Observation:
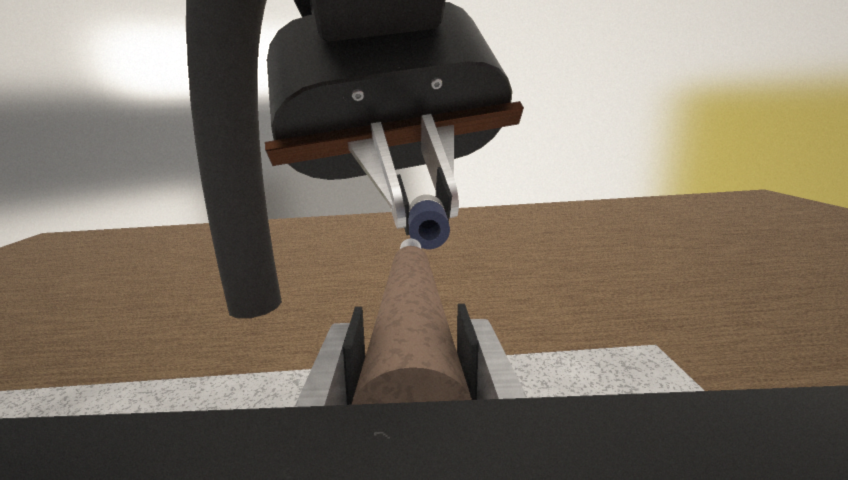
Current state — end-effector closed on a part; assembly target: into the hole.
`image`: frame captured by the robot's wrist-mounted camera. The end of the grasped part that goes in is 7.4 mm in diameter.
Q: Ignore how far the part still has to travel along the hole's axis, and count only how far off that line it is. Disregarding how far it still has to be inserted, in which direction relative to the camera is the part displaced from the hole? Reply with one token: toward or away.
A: away
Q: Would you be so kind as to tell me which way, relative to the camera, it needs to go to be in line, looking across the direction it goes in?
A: Toward the camera
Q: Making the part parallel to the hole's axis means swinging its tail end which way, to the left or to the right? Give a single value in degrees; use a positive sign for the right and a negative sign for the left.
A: 0
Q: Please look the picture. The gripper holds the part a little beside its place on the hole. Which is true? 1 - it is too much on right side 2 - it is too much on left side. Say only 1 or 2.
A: 2
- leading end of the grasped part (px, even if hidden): (410,246)
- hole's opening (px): (429,230)
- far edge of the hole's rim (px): (430,240)
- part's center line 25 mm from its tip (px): (410,278)
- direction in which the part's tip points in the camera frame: [-0.04, -0.36, 0.93]
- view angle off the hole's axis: 20°
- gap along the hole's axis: 4.1 mm
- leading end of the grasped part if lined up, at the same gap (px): (430,234)
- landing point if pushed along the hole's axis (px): (410,241)
